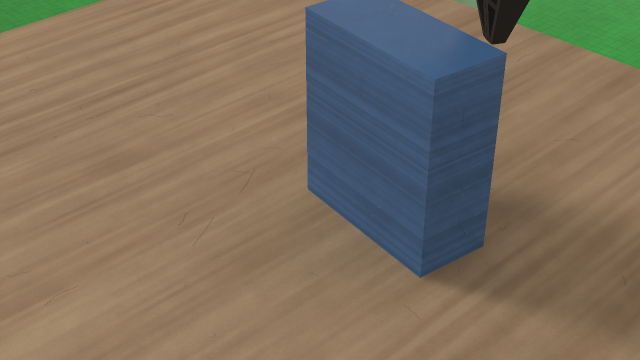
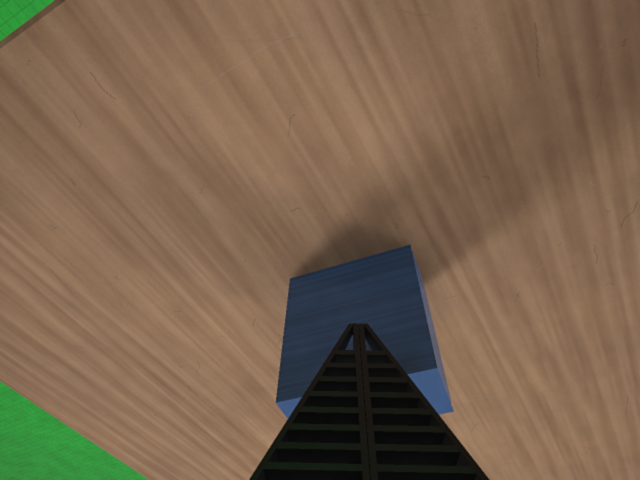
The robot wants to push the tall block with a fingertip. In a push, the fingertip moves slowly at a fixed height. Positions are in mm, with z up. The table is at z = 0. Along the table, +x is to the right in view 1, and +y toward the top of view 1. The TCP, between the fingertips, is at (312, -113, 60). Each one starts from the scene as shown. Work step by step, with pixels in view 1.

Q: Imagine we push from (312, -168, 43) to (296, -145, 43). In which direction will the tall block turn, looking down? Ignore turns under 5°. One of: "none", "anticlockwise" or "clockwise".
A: Center of mass: (396, 128)
Path: (520, 180) to (451, 137)
The line of the push goes through the center of mass.
That leaves almost no lever to turn it.
Answer: none

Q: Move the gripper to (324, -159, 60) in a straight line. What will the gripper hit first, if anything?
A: Path of the gripper's tip: (494, 39) to (564, 112)
Height above the table: 60 mm to 60 mm
Nothing is in the way.
Answer: Nothing

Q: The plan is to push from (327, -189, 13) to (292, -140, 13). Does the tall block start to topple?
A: Center of mass: (396, 128)
Path: (575, 316) to (428, 212)
The push is 13 mm up, and the edge of the base is 30 mm past the center of mass.
Tipping takes table friction over about 2.3, and most tables have less.
Answer: No

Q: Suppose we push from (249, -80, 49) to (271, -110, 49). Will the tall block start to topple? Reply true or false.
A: Center of mass: (396, 128)
Path: (294, 26) to (361, 66)
The push is 49 mm up, and the edge of the base is 30 mm past the center of mass.
Tipping takes table friction over about 0.6, and most tables have less.
Answer: false
